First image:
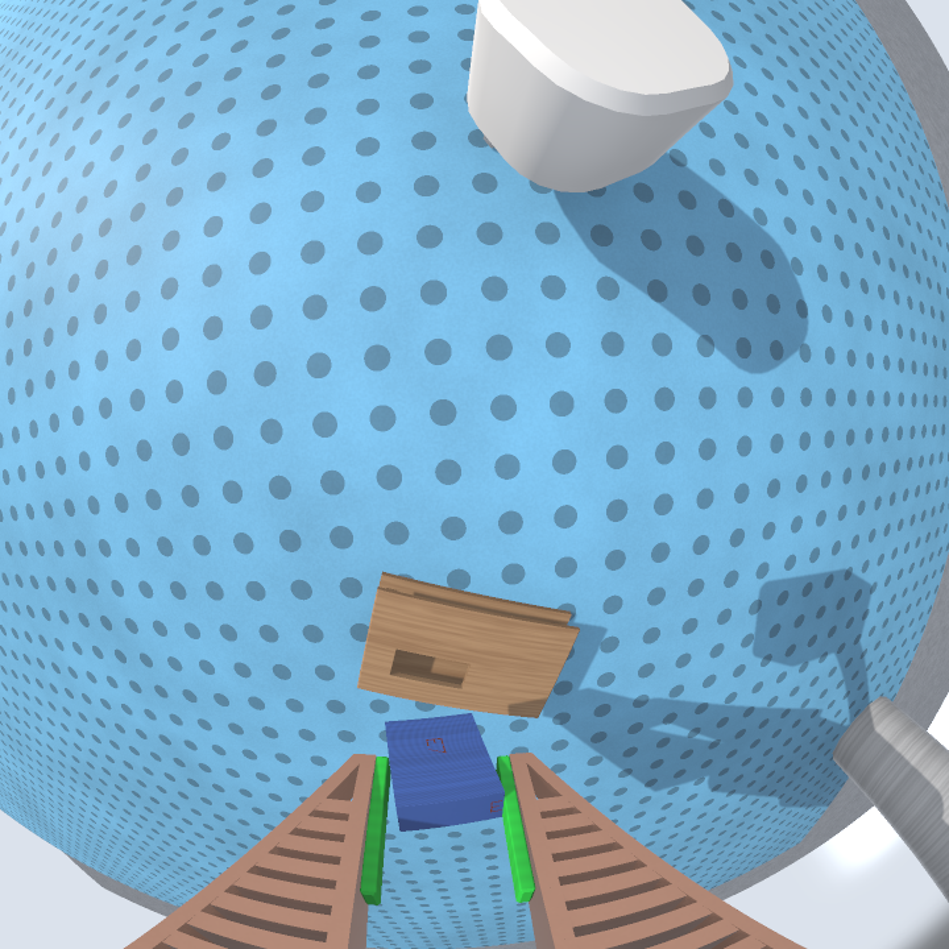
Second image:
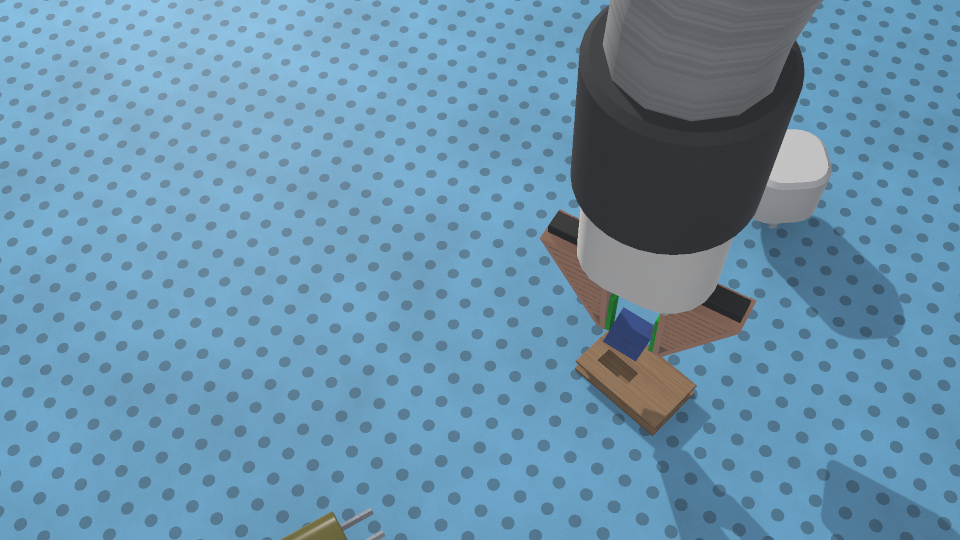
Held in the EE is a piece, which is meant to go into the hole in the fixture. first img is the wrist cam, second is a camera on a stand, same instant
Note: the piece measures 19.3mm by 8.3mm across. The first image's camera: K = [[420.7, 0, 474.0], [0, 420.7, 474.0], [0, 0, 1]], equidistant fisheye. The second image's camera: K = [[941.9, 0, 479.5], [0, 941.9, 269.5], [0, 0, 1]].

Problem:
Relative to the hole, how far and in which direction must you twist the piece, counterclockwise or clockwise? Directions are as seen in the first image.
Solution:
Twist it 14° clockwise.
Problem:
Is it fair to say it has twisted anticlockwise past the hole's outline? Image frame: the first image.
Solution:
Yes
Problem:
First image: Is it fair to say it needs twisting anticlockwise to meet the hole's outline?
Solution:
No
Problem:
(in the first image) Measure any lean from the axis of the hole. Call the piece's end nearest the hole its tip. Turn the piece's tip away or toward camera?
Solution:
toward
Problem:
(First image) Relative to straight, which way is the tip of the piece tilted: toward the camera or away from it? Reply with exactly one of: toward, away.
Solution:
away
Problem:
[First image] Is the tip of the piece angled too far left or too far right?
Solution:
Too far left
